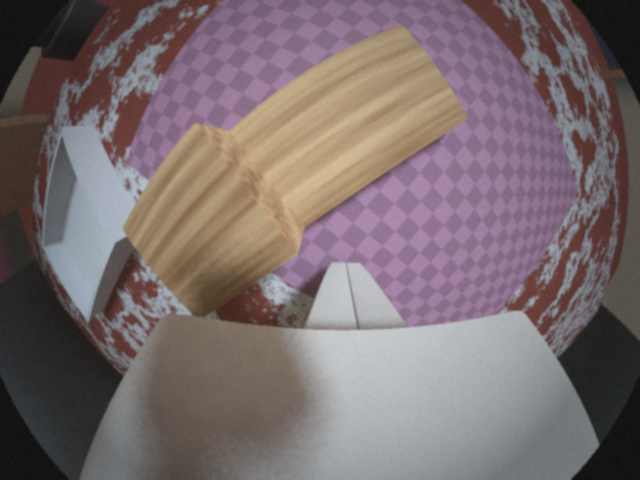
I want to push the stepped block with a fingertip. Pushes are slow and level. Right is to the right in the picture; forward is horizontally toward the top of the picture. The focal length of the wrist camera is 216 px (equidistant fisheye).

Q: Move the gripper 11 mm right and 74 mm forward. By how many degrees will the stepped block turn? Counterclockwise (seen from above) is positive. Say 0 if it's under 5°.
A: 22

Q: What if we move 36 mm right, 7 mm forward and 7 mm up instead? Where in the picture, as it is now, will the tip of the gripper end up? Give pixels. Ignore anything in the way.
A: (419, 271)
